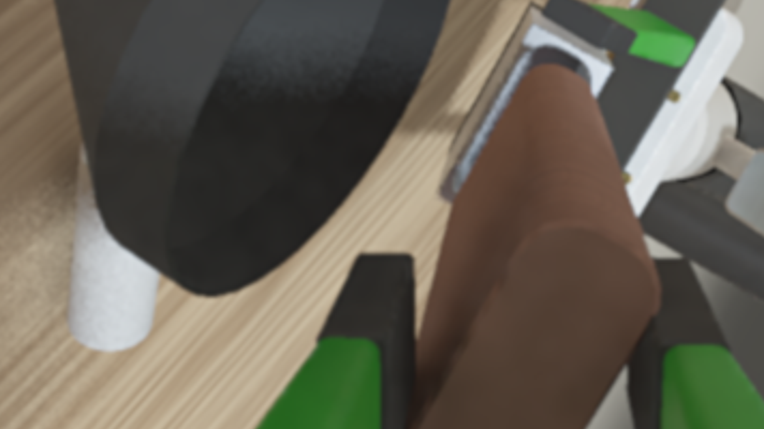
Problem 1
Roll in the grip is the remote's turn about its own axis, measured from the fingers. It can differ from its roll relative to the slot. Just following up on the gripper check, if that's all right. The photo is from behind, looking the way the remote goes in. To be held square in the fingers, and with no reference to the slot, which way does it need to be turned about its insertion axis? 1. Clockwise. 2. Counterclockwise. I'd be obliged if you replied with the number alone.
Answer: 2
